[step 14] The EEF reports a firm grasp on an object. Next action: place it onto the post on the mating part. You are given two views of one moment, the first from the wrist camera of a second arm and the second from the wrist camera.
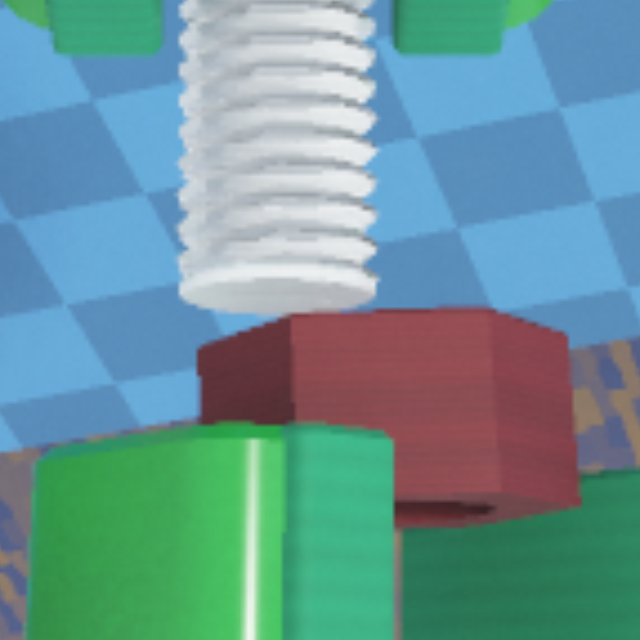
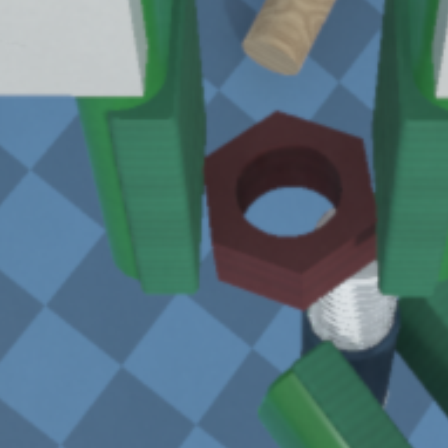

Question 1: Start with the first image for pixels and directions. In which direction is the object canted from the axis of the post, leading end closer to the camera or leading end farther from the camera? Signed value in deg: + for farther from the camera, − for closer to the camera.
-1
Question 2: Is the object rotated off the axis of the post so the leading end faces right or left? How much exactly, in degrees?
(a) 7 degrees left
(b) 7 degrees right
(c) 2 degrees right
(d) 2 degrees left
d
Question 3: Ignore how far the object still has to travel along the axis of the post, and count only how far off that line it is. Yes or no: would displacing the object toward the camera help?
Yes
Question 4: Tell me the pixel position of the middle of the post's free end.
(277, 297)
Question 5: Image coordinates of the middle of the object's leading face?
(382, 337)
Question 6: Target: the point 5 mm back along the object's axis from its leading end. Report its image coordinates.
(386, 422)
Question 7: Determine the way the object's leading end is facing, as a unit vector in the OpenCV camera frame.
[-0.04, -0.93, 0.37]
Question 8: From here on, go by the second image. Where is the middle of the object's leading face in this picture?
(291, 230)
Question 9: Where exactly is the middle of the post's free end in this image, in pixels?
(358, 240)
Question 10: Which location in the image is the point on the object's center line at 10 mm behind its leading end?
(288, 189)
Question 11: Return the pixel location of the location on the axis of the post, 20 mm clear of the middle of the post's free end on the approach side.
(368, 152)
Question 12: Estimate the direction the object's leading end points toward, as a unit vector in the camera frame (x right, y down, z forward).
[0.03, 0.50, 0.86]
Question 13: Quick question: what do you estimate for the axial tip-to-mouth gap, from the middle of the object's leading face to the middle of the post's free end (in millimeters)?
1.4 mm
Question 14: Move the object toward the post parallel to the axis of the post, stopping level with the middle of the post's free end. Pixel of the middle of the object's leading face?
(291, 236)
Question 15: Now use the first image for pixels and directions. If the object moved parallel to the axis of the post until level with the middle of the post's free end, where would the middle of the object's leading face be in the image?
(382, 315)
